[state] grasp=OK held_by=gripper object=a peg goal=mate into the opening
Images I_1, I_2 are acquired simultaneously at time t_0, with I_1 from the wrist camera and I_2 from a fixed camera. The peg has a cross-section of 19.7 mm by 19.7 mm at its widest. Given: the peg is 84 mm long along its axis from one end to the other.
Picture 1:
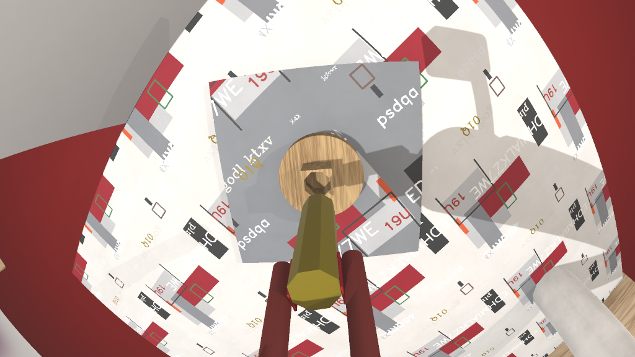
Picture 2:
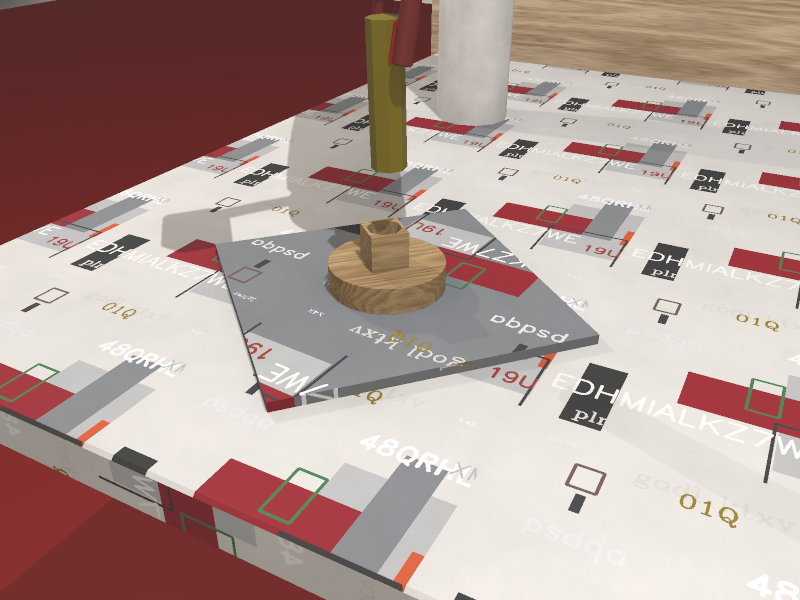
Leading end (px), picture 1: [318, 208]
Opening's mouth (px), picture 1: [317, 184]
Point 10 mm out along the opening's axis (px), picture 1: [316, 188]
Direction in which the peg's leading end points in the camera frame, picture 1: [0.02, -0.28, 0.96]
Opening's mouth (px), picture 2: [384, 227]
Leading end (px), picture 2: [389, 167]
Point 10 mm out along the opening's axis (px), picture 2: [384, 212]
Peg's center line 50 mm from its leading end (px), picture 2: [386, 81]
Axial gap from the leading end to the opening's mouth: 38 mm
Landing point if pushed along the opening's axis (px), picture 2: [389, 225]
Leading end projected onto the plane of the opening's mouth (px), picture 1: [320, 189]
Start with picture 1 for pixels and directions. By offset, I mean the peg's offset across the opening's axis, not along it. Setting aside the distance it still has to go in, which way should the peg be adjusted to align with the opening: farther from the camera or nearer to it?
Nearer
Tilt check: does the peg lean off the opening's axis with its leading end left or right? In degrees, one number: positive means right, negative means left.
-0.5
